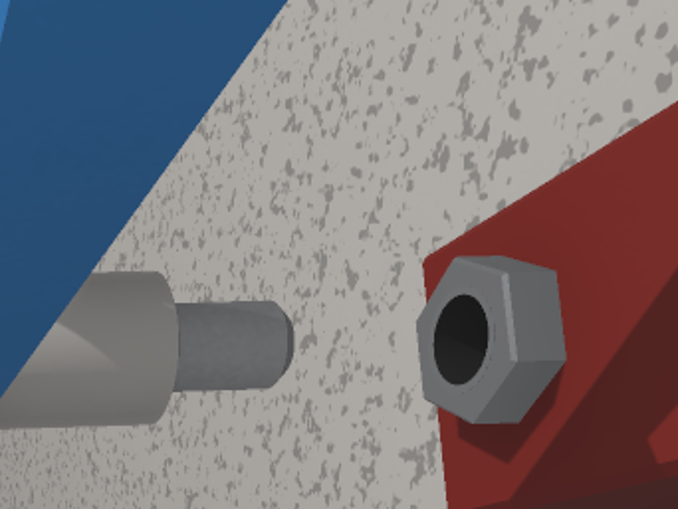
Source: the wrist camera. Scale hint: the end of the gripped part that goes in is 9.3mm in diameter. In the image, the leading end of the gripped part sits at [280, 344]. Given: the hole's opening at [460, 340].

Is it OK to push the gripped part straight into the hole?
Yes. It's lined up and straight, so guide it straight in.
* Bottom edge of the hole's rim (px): [457, 385]
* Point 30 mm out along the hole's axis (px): [181, 348]
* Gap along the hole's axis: 19 mm
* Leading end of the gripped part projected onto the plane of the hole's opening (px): [459, 339]
